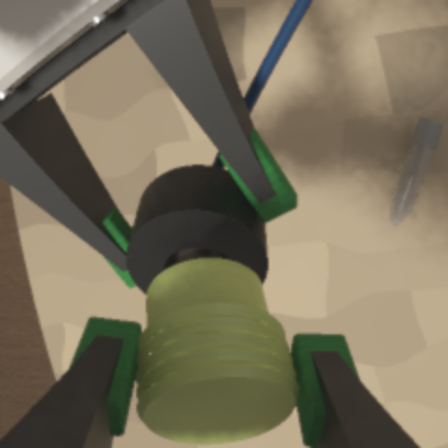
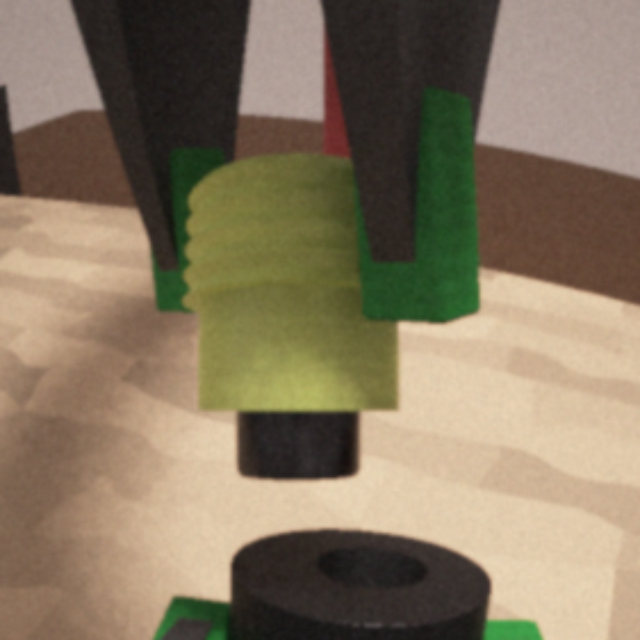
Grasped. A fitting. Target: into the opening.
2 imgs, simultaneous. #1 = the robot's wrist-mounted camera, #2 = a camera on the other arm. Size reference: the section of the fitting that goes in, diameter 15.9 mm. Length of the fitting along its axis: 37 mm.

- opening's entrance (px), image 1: (194, 271)
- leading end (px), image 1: (201, 272)
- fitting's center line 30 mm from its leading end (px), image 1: (216, 385)
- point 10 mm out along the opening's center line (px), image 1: (192, 298)
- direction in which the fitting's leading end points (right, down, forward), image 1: [-0.15, -0.54, 0.83]
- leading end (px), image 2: (298, 474)
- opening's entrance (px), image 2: (372, 566)
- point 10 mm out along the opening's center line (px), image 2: (377, 502)
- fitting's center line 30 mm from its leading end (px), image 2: (300, 242)
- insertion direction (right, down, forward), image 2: [-0.09, 0.99, 0.08]
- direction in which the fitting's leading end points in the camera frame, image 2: [0.00, 1.00, -0.03]
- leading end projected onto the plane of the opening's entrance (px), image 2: (291, 587)
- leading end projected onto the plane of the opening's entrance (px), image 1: (205, 229)
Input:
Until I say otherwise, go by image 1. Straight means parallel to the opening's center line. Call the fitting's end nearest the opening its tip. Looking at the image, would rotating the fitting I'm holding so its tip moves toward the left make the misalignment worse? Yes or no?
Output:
Yes
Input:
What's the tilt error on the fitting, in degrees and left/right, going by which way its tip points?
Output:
8° left
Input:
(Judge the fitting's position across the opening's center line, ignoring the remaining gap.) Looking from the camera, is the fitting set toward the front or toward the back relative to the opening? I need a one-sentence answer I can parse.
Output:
It is set toward the front.
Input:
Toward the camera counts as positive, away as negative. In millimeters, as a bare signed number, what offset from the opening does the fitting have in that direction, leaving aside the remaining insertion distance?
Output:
15.3
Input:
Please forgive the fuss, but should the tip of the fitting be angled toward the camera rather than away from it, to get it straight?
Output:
No
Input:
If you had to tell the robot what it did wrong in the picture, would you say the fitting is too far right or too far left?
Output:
I'd say it's too far right.
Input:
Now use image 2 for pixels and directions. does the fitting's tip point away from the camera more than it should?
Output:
no
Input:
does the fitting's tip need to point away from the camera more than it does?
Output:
yes
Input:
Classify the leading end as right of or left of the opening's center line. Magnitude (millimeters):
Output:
left, 11.0 mm
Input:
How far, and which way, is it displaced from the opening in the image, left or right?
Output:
11.0 mm left
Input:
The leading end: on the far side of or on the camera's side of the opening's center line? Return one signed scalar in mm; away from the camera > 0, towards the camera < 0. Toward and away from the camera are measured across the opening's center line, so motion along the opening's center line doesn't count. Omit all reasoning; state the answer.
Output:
-10.7
